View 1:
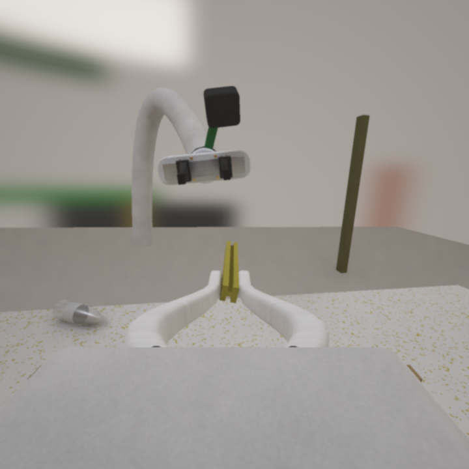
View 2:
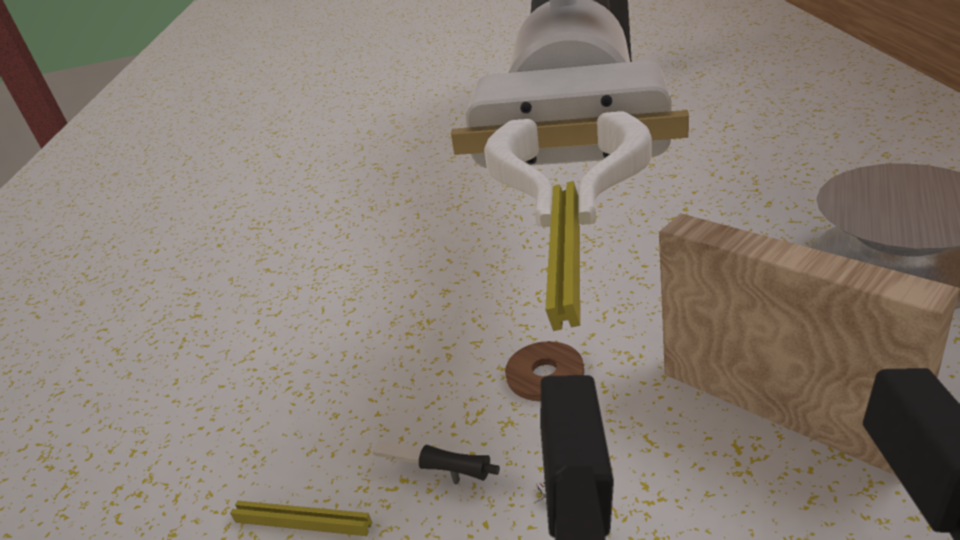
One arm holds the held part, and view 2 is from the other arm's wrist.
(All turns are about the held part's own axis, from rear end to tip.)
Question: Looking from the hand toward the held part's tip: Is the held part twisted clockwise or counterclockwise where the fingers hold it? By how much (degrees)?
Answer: 12° clockwise
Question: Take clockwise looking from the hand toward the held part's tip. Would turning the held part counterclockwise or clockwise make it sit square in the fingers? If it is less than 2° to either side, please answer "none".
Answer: counterclockwise
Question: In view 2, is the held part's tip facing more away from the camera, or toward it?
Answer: toward
